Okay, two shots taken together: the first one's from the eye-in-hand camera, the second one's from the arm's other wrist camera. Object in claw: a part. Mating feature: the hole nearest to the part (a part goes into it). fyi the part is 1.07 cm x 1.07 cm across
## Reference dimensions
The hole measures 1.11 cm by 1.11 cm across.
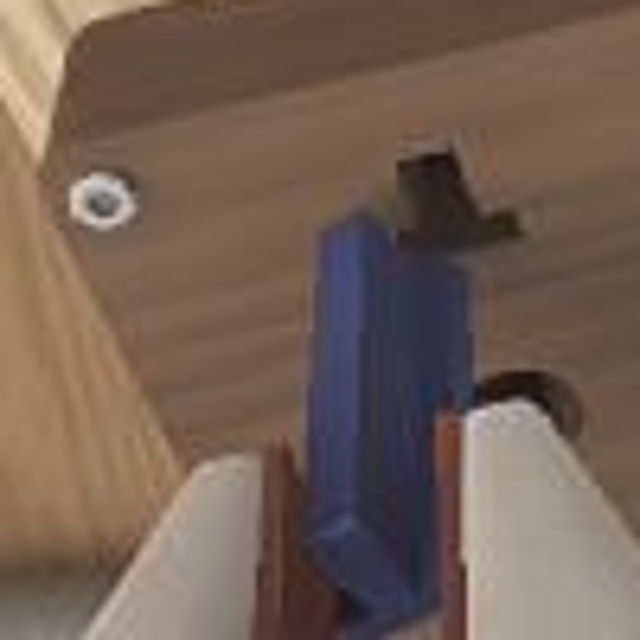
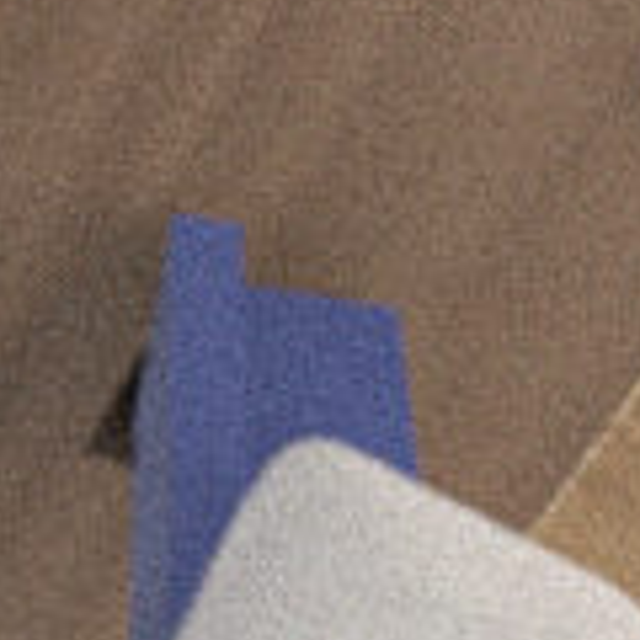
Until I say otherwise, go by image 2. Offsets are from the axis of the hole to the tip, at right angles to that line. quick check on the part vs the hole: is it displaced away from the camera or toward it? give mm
toward the camera, 6 mm

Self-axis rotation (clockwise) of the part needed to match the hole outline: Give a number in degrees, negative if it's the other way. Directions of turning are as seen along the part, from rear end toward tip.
19

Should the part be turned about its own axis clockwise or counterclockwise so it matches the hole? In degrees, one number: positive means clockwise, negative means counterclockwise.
19

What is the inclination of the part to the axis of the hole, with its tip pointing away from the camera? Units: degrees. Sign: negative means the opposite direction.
-2
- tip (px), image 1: (379, 256)
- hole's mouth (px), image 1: (442, 207)
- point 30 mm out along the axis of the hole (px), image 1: (455, 497)
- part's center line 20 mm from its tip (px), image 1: (376, 430)
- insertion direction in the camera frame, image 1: [0.01, -0.53, 0.85]
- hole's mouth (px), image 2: (242, 416)
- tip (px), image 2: (271, 327)
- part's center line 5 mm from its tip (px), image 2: (274, 386)
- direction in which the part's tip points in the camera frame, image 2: [-0.06, -0.55, 0.84]
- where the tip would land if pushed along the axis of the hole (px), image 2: (273, 303)
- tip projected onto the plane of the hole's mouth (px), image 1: (379, 237)

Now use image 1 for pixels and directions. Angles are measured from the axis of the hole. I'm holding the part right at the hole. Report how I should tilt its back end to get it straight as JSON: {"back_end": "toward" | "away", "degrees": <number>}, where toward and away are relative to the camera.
{"back_end": "away", "degrees": 4}

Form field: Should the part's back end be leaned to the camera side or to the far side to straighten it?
The back end should be leaned 4° to the far side.
